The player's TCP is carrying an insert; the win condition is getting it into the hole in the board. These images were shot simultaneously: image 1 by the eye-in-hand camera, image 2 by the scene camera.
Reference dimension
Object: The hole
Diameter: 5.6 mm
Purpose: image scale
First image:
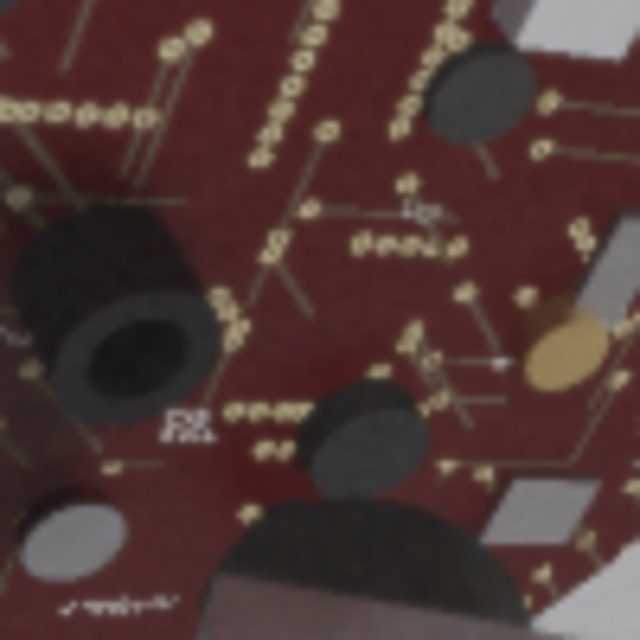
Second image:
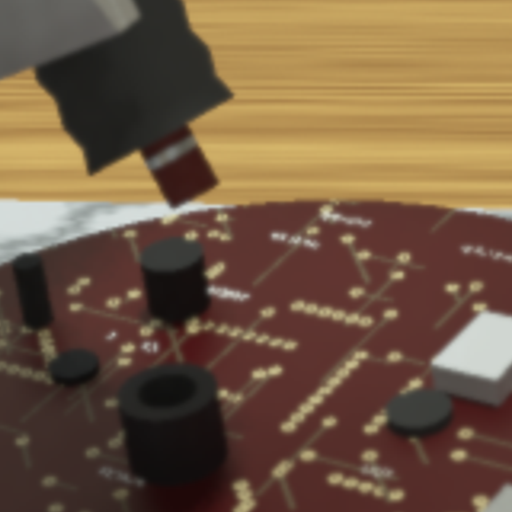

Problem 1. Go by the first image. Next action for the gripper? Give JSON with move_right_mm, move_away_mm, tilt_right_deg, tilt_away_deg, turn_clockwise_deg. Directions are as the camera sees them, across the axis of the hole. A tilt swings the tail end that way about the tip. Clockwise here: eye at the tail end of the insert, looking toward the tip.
{"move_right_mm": -5.4, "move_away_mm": 0.8, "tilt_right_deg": 19, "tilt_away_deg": 27, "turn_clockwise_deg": 0}
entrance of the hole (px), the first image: (138, 359)
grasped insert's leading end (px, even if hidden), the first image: (374, 566)
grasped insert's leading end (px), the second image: (195, 197)
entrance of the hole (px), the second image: (167, 390)
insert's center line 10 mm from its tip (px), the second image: (141, 97)
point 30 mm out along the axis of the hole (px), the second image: (116, 100)
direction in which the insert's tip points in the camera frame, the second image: [0.48, 0.88, 0.00]
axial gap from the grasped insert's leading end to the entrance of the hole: 19 mm
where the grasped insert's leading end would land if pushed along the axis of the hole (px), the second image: (225, 376)
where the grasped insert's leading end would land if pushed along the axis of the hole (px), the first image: (229, 301)
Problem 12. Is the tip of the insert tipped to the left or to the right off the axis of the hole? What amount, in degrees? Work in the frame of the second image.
19° right
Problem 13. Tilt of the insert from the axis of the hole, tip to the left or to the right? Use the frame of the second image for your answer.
right
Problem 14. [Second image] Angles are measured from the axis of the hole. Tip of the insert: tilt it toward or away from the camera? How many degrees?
Away, 27°
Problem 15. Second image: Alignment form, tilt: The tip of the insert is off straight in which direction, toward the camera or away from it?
The tip is off straight by 27° toward the camera.
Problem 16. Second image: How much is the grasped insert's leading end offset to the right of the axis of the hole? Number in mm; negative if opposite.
5
